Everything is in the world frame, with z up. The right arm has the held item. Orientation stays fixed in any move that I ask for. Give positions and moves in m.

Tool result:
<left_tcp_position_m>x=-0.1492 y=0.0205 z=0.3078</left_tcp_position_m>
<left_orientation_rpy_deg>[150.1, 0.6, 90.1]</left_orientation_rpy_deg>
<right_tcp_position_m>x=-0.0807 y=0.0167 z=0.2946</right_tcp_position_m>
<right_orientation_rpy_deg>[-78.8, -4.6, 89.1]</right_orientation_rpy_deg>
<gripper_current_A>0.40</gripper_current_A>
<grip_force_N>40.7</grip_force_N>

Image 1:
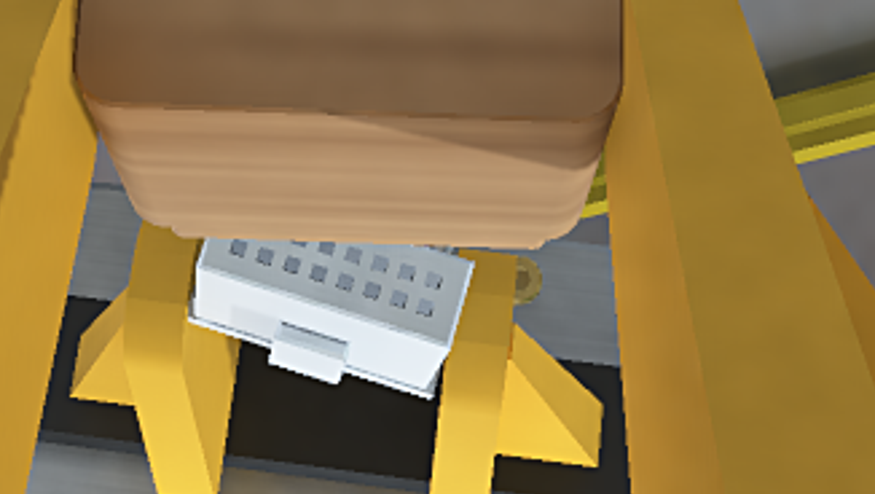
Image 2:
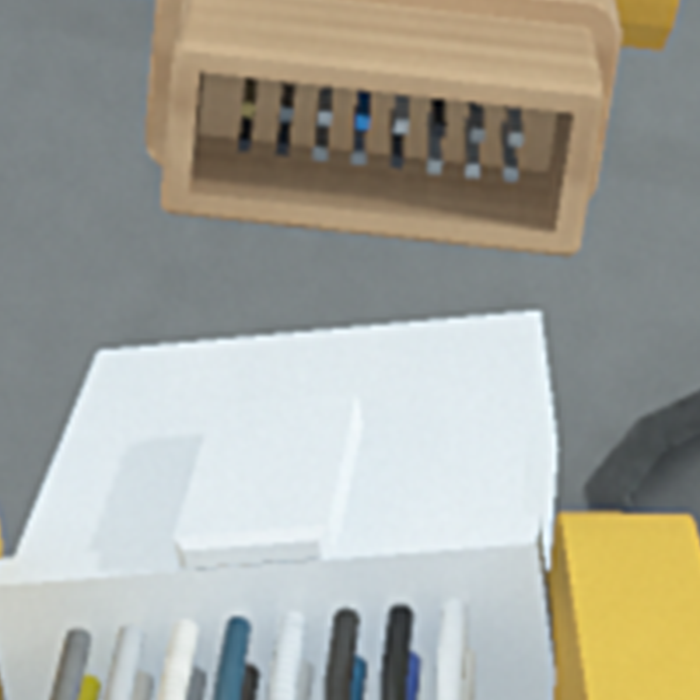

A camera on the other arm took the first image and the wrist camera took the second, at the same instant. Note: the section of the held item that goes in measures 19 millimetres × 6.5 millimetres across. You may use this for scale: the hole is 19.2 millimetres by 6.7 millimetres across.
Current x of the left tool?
-0.1492 m
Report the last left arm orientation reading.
[150.1, 0.6, 90.1]
